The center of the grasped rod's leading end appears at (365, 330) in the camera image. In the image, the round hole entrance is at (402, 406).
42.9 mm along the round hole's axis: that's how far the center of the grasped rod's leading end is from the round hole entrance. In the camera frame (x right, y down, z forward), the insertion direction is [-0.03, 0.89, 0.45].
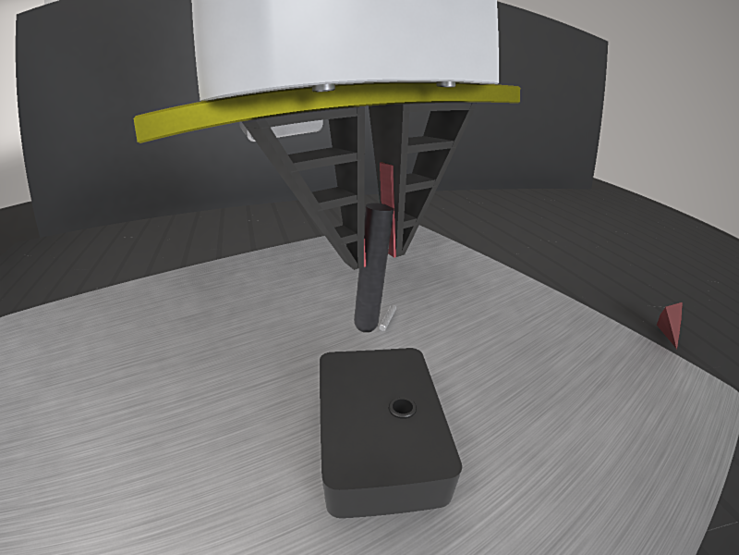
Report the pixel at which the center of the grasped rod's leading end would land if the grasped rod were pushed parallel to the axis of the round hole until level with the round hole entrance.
(363, 418)

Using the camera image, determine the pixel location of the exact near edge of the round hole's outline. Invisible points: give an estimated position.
(402, 413)

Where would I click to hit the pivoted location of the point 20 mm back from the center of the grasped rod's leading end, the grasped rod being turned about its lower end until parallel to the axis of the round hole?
(366, 275)

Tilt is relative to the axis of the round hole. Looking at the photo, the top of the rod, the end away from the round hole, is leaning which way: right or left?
right

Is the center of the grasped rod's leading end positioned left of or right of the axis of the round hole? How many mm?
15 mm left

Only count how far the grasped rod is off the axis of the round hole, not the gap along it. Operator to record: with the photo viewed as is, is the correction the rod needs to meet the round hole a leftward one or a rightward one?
Rightward

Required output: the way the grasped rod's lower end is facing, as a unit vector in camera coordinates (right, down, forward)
[-0.11, 0.90, 0.42]

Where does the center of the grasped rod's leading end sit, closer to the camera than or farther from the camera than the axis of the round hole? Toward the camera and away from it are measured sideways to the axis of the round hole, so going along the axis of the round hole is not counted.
closer

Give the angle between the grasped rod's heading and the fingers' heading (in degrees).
9

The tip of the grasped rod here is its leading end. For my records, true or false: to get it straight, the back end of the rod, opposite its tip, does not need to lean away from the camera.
True

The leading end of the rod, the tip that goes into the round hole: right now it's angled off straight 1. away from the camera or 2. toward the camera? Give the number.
2
